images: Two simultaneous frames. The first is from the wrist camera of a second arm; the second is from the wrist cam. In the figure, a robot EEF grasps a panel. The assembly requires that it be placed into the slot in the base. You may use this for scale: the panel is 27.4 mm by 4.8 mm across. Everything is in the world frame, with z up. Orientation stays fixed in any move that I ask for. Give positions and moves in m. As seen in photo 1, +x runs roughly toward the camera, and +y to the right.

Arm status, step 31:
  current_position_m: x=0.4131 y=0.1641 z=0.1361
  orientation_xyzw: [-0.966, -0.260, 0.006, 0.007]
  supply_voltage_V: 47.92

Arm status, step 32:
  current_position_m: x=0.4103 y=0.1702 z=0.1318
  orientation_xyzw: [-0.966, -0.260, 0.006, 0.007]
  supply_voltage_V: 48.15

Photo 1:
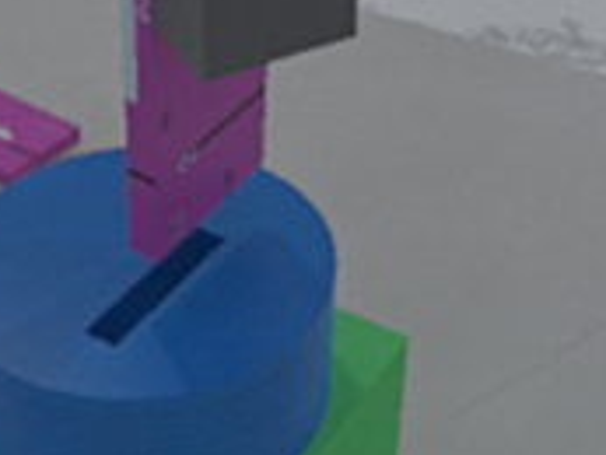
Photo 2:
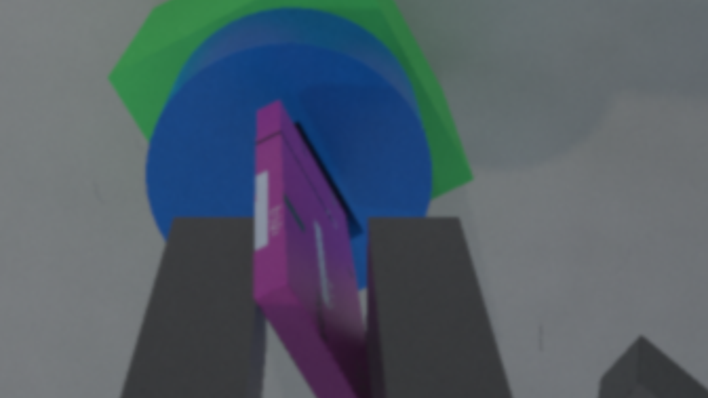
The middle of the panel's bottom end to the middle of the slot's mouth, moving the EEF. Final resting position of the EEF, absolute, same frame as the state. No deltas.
x=0.4178 y=0.1642 z=0.1227
